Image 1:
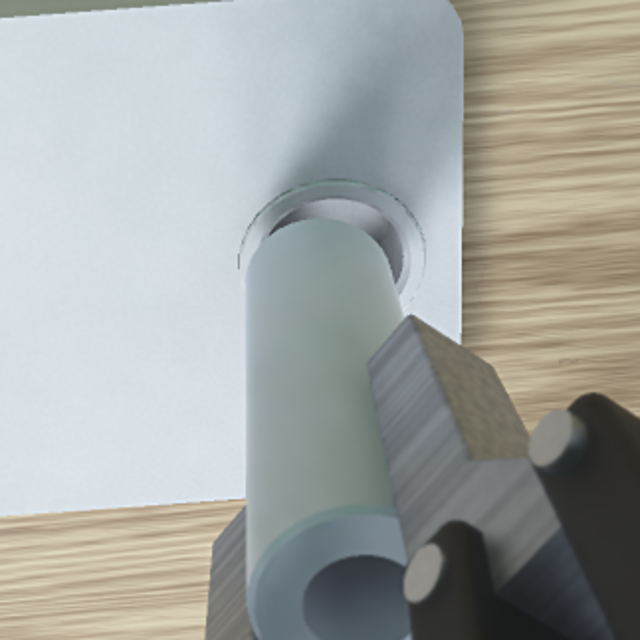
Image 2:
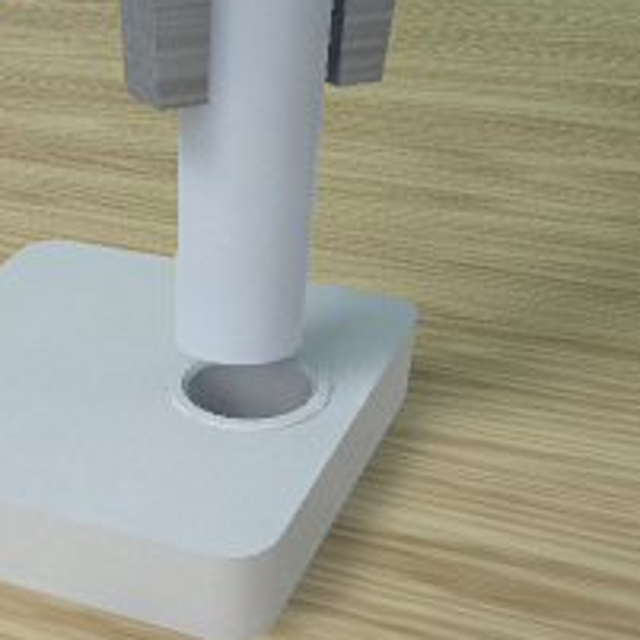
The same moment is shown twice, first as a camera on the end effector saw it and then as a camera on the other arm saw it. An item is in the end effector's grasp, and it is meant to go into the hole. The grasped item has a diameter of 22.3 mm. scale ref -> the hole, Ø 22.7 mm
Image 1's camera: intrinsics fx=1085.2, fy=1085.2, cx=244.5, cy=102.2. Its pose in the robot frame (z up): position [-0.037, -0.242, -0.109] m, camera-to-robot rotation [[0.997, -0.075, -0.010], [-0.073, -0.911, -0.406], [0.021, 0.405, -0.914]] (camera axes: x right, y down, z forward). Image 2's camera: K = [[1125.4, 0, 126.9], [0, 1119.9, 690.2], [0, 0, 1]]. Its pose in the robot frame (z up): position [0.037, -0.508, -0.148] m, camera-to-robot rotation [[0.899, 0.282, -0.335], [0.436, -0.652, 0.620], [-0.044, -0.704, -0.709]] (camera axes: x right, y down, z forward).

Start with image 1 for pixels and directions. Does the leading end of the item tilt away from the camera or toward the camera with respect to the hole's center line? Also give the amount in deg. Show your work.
Leading end at (318, 285)
50 mm back along its center line: (350, 510)
If it were straight, that would be at (356, 542)
The difference has a component of 31.0 px toward the camera
At about 6.97 px/mm, that's 31.0 / 6.97 = 4.4 mm
Its rear end leans asin(4.4 / 50) = 5° that way, so its leading end points away from the camera
Answer: away, 5°
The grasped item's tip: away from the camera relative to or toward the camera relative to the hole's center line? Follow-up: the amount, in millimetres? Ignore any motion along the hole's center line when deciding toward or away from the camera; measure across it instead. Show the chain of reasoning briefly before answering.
Image 1: leading end at (318, 285), hole at (333, 265)
Image 2: leading end at (238, 338), hole at (249, 382)
Let g be the gap along the axis, d the offset away from image 1's camera, and s the offset to the right in image 1
s ≈ -2.7 mm
In image 1 it looks 2.6 mm out along the axis: 0.54 g + 0.84 d + 0.01 s = 2.6
In image 2 it looks 7.6 mm out along the axis: 0.87 g - 0.48 d - 0.13 s = 7.6
Solving: g = 7.4 mm, d = -1.6 mm
Answer: toward, 1.6 mm
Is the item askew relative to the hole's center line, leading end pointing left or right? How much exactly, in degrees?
0°
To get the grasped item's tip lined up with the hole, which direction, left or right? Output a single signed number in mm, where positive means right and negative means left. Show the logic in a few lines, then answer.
Leading end at (318, 285), hole at (333, 265)
Gap along the axis ≈ 7.5 mm
Pushed straight in, it lands at (314, 259)
Its miss has a component of 17.4 px left
Scale that way ≈ 6.36 px/mm
Offset = 17.4 / 6.36 = 2.7 mm
Answer: 2.7
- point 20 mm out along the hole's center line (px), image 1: (346, 342)
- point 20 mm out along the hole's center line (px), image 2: (253, 276)
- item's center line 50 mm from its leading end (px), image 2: (255, 16)
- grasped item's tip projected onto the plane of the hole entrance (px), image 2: (237, 376)
